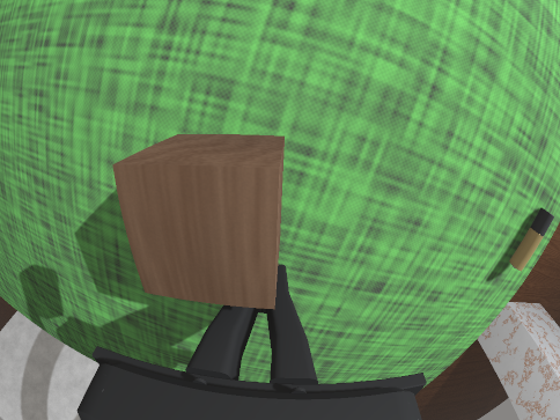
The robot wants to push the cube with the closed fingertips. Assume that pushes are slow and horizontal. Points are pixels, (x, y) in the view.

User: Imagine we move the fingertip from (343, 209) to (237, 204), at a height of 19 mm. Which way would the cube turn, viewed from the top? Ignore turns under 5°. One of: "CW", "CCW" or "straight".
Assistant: straight
